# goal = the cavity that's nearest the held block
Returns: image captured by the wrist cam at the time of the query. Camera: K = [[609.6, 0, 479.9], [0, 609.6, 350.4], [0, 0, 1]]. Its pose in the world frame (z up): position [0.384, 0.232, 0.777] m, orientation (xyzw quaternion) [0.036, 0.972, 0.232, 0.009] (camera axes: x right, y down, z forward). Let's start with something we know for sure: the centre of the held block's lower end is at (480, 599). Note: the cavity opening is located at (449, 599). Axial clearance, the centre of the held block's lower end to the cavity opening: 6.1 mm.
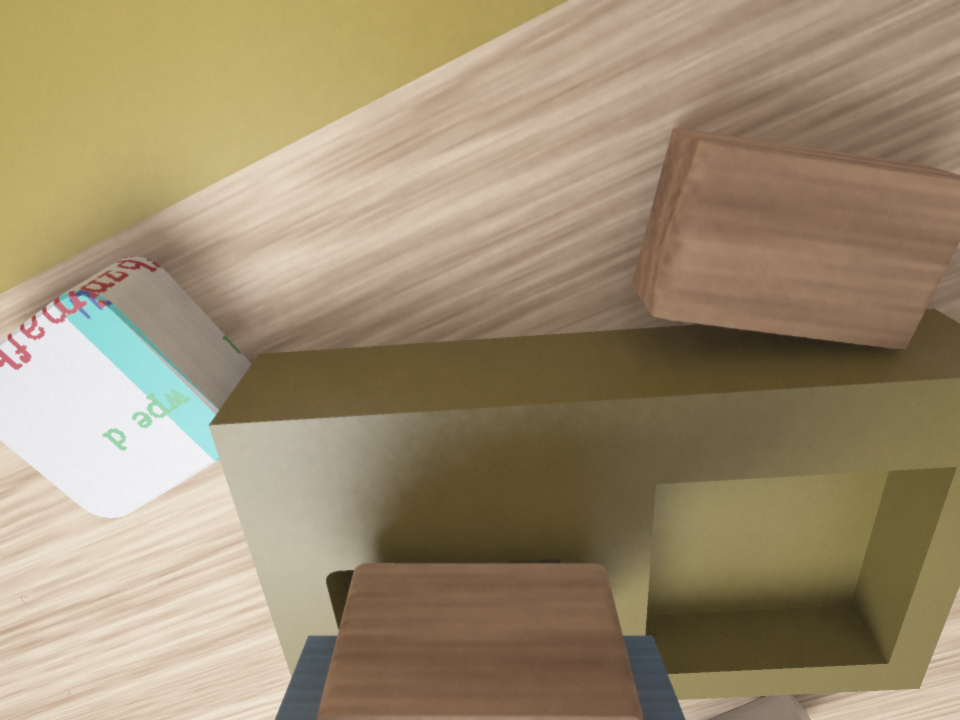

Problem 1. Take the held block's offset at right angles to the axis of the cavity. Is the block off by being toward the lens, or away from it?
Toward the lens, 7.4 mm.
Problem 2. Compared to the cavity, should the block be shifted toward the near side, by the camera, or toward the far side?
Toward the far side, 7.4 mm.
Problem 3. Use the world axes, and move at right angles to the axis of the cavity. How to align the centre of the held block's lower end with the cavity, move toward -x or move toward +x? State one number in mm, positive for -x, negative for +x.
-8.1
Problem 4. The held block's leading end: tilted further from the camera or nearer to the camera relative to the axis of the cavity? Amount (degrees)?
Further, 2°
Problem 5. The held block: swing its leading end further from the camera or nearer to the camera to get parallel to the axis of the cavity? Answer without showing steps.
Nearer
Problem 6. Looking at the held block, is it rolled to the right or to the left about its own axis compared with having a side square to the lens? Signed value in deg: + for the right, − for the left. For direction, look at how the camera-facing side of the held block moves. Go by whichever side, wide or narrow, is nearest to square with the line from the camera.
0
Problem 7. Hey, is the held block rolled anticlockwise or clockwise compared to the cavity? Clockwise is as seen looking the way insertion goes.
Clockwise
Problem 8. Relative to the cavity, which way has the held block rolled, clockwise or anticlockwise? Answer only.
Clockwise
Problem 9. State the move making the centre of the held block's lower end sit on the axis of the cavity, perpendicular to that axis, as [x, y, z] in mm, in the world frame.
[8.1, 6.6, 0.0]
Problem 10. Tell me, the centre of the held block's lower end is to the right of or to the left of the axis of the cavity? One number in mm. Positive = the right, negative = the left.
+7.4
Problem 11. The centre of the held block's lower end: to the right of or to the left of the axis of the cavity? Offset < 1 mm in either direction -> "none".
Right
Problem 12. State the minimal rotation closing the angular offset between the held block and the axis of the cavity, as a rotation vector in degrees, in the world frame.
[-2, 0, 0]
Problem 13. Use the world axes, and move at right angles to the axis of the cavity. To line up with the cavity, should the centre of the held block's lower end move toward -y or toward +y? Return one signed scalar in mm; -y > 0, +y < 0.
-6.6
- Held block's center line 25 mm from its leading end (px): (480, 701)
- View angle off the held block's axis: 47°
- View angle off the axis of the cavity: 49°
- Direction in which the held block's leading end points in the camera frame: [0.00, -0.42, 0.91]
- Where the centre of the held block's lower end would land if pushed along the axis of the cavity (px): (480, 578)
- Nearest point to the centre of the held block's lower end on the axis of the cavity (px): (448, 620)
